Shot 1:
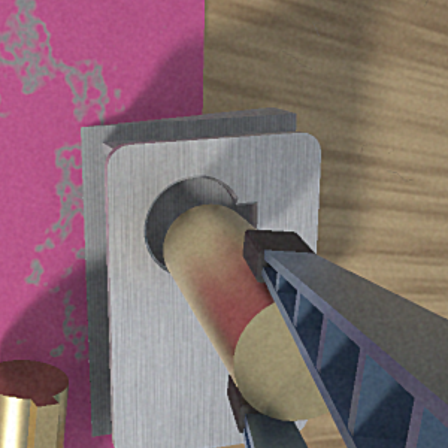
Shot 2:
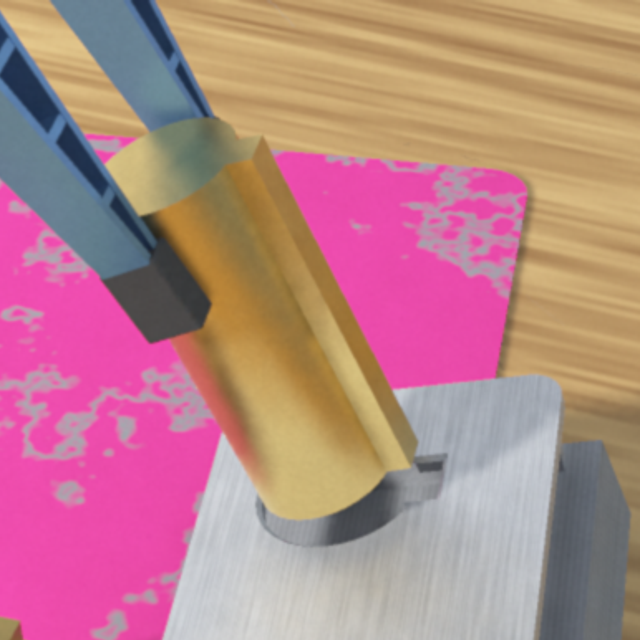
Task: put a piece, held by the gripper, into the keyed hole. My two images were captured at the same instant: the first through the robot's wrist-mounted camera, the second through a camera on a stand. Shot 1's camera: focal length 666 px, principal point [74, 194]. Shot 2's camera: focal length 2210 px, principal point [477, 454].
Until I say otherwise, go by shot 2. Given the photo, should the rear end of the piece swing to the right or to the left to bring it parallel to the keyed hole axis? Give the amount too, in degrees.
right, 7°
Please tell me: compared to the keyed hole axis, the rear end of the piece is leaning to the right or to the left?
left
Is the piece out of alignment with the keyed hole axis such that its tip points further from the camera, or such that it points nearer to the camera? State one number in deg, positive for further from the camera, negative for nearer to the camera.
-3
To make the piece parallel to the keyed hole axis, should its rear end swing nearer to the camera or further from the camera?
nearer
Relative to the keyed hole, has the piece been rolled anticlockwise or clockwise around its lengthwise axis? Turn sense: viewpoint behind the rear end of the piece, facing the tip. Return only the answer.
clockwise
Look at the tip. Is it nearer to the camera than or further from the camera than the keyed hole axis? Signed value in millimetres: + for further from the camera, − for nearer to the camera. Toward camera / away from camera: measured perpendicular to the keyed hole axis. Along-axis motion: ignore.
-3.9
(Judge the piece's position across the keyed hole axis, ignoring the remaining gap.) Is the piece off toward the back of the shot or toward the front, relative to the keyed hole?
Toward the front
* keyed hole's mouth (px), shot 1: [194, 227]
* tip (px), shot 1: [207, 248]
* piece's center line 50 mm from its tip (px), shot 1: [270, 323]
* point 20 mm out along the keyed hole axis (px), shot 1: [223, 247]
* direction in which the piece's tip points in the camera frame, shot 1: [-0.07, -0.23, 0.97]
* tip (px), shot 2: [327, 467]
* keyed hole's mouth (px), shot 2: [338, 486]
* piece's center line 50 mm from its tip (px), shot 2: [205, 245]
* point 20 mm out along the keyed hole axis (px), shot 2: [307, 401]
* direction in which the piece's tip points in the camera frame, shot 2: [0.35, 0.72, 0.60]
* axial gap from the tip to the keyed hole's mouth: 7.9 mm
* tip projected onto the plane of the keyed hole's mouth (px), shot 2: [339, 500]
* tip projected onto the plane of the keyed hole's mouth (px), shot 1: [197, 239]
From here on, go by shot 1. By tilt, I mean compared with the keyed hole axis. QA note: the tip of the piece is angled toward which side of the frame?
Right
